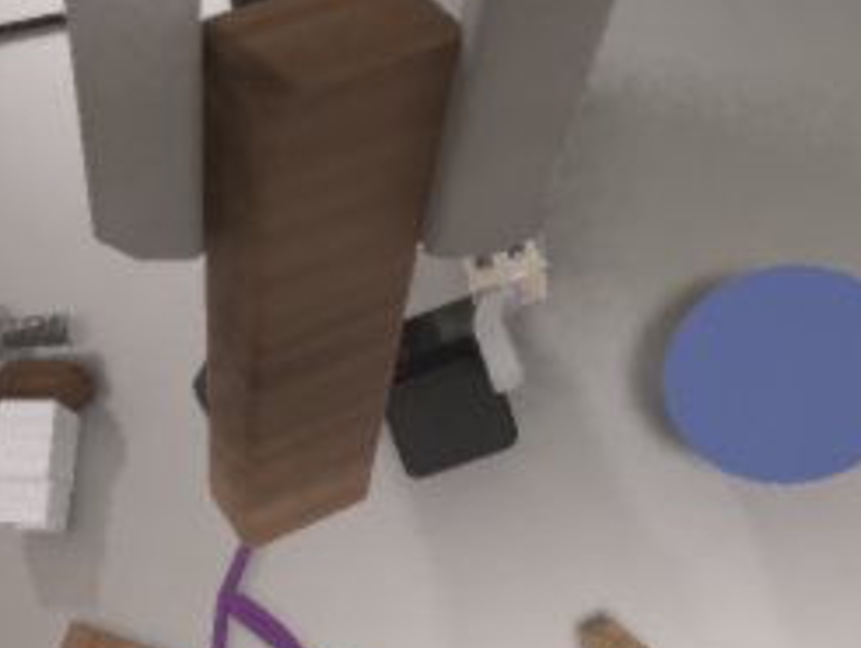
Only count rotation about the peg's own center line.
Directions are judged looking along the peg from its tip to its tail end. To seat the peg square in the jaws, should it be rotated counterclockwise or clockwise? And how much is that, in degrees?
counterclockwise, 27 degrees
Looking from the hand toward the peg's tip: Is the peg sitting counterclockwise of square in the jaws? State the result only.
yes
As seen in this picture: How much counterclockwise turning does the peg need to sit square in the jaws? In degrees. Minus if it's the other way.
-27
